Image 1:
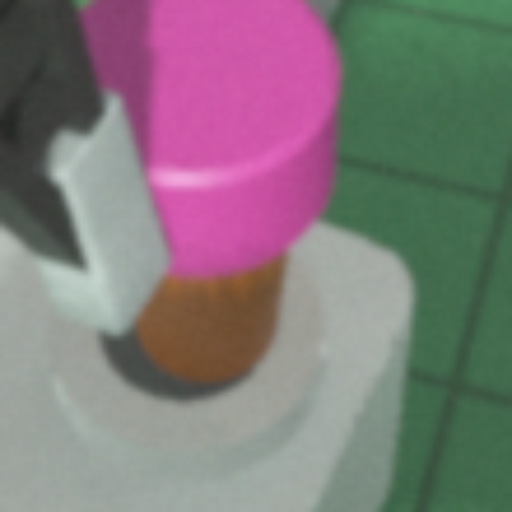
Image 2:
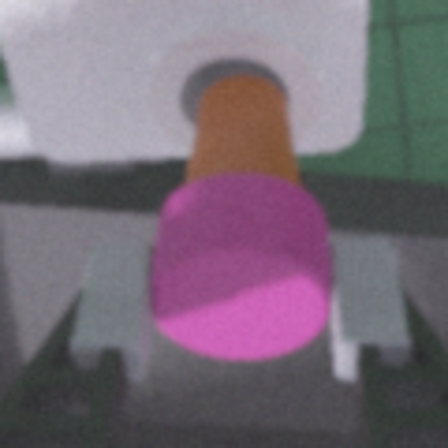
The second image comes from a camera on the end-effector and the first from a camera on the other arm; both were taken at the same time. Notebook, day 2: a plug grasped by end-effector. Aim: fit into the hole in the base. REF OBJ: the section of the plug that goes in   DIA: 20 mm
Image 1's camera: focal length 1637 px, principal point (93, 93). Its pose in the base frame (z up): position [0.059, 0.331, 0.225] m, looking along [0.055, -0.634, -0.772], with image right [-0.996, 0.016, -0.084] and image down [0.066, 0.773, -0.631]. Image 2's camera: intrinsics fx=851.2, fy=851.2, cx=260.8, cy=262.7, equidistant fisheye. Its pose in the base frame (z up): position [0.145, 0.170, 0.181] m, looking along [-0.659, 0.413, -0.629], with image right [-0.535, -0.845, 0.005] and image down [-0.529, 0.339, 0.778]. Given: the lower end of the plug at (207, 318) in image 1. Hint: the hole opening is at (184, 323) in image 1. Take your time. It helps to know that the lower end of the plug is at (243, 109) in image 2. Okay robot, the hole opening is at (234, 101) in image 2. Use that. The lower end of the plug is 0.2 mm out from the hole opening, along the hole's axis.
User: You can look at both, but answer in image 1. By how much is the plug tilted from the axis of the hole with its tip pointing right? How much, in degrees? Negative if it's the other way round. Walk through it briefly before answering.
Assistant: Tip at (207, 318)
30 mm back along its center line: (198, 167)
If it were straight, that would be at (198, 167)
The difference has a component of 0.0 px left
At about 9.64 px/mm, that's 0.0 / 9.64 = 0.0 mm
Its back end leans asin(0.0 / 30) = 0° that way
Answer: 0
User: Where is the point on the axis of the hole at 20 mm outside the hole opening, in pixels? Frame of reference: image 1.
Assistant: (177, 227)
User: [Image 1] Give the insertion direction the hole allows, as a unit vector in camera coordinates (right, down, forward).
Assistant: [0.08, 0.63, 0.77]
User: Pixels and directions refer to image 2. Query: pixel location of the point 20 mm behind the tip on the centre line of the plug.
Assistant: (242, 185)
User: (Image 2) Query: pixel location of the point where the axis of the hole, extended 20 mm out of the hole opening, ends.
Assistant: (232, 176)
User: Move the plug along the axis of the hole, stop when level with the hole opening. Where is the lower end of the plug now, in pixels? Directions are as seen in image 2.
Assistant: (243, 109)
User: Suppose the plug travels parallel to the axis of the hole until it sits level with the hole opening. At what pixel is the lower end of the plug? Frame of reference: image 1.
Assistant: (207, 319)
